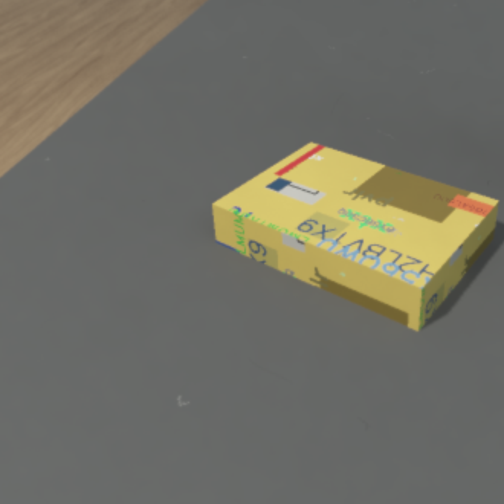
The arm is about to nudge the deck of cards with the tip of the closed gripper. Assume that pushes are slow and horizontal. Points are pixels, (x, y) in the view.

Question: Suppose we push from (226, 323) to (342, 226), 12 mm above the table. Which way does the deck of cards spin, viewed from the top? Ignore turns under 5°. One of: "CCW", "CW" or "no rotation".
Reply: no rotation
